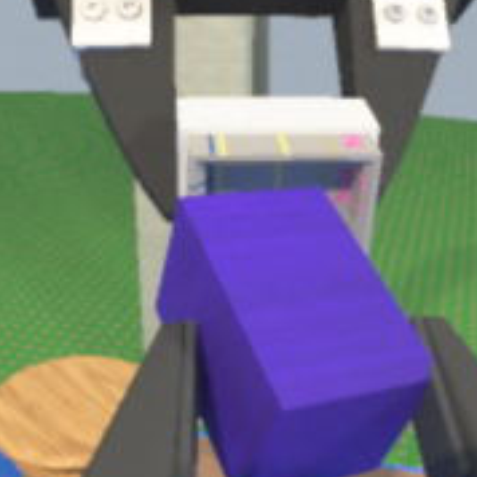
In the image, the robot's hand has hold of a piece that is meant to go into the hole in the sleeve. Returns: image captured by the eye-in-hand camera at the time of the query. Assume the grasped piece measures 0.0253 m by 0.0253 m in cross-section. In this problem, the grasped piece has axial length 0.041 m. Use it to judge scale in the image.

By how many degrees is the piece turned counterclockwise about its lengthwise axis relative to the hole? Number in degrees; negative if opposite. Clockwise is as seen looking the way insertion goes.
-9

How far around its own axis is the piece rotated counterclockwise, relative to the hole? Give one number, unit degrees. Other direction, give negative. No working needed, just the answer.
-9

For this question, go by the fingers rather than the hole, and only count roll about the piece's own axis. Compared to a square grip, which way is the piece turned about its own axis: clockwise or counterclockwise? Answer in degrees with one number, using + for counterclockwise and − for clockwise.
-14

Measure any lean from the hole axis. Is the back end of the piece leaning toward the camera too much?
No

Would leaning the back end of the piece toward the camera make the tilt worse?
No

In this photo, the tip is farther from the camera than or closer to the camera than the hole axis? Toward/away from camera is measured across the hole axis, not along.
Closer

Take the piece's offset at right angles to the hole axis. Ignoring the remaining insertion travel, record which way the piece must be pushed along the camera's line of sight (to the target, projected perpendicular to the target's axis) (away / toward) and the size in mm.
Away, 14.4 mm

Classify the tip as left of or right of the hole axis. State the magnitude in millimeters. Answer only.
8.8 mm left

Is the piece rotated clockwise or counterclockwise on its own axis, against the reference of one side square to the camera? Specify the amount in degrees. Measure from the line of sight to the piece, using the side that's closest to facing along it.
32° clockwise

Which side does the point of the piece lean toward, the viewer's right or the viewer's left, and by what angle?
The viewer's left, 13°
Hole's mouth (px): (281, 237)
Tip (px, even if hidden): (234, 246)
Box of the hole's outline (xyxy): [203, 169, 364, 300]
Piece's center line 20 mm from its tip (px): (280, 334)
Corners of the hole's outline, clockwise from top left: (205, 170), (364, 169), (347, 296), (203, 300)
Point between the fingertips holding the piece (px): (302, 352)
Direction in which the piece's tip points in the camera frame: [-0.35, -0.73, 0.59]
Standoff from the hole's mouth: 21.1 mm
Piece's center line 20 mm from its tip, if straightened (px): (246, 319)
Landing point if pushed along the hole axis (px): (224, 185)
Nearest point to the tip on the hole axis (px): (297, 300)
